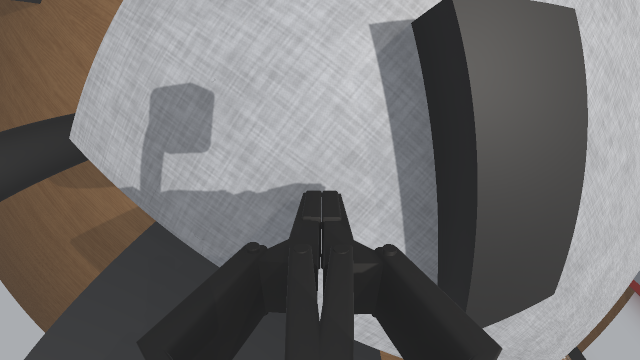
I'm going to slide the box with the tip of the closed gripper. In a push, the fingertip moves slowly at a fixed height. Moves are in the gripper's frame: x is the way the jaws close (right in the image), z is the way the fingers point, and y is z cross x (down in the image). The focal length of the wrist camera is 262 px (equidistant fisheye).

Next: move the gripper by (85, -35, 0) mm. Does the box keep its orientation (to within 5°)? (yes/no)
no
